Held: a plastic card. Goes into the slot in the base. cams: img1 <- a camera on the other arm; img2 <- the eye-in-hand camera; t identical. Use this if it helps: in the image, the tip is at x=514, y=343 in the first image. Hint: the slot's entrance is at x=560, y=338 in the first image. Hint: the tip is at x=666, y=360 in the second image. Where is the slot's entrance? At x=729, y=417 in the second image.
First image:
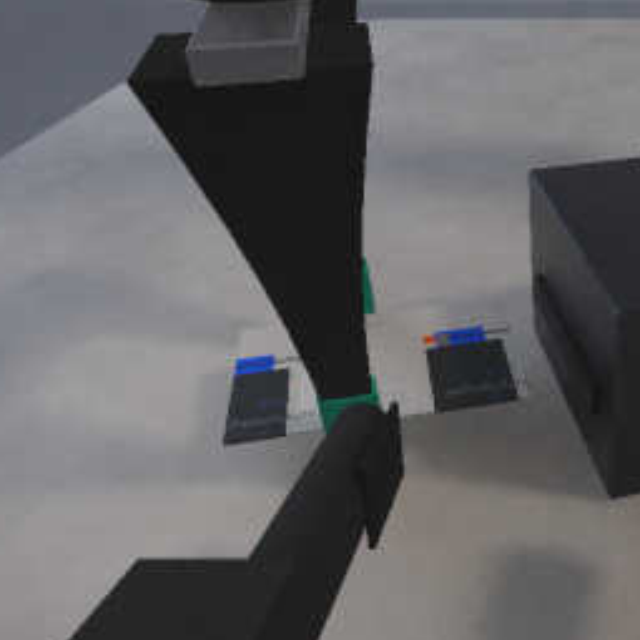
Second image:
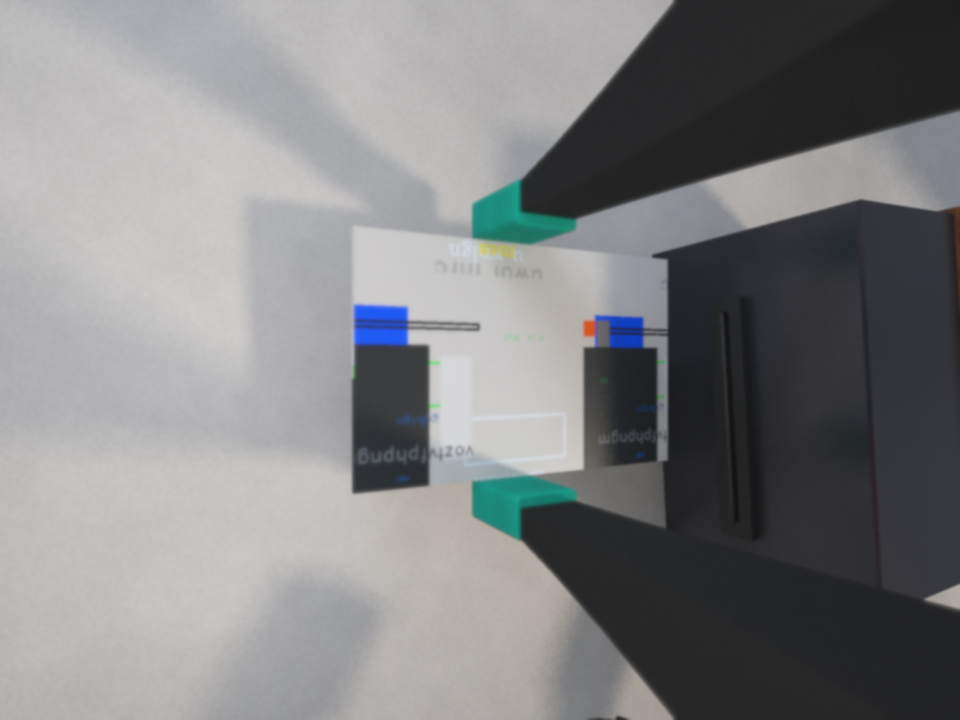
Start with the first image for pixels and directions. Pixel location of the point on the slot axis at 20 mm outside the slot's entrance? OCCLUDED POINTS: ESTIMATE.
x=495, y=349

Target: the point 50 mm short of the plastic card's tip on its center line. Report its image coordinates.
x=355, y=366

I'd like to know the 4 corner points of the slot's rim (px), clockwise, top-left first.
x=538, y=292, x=586, y=390, x=586, y=394, x=538, y=296

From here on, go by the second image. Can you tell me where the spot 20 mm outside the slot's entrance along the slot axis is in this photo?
x=674, y=424

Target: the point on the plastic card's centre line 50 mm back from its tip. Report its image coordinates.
x=506, y=360

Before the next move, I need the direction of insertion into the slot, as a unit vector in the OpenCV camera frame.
[0.88, -0.04, 0.47]

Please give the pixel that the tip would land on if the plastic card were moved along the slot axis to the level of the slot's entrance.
x=695, y=358

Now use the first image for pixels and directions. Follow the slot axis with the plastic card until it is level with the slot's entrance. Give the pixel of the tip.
x=547, y=338

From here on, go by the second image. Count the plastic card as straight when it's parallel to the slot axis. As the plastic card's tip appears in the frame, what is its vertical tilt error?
Tip tilted down

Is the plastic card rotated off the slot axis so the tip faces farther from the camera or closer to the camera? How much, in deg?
0°

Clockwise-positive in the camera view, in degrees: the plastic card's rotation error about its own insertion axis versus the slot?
2°

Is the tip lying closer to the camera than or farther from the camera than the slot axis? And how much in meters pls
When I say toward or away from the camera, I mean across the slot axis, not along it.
farther, 0.009 m

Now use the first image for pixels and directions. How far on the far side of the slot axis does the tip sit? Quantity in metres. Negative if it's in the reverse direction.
0.019

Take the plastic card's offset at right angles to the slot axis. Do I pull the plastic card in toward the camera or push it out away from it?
Pull it in toward the camera, 19 mm.
